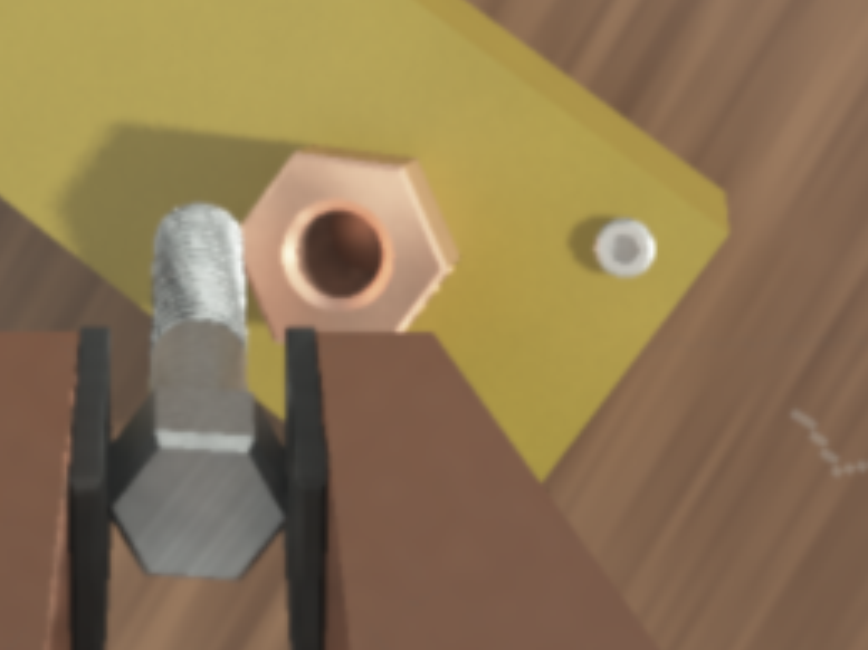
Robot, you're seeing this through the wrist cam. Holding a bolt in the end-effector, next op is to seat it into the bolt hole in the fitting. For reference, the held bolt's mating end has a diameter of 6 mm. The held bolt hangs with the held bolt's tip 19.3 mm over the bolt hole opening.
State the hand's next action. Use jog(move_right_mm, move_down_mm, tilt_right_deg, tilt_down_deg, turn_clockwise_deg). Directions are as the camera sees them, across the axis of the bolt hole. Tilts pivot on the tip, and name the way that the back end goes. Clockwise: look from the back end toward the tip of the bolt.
jog(6.5, 2.9, -11, -23, 0)
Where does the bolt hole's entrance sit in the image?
[337, 255]
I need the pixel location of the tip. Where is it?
[198, 240]
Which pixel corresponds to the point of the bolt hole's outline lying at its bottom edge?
[337, 300]
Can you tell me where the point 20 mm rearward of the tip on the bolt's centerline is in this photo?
[198, 406]
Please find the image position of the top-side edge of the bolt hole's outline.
[337, 210]
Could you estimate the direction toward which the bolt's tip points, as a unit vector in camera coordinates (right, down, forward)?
[0.00, -0.34, 0.94]
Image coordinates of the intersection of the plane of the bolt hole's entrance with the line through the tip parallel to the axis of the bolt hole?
[251, 213]
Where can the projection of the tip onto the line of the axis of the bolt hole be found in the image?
[294, 287]
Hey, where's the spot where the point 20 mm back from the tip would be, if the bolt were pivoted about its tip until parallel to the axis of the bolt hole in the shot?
[128, 276]
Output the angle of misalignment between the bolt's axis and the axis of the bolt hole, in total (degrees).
25.3 degrees
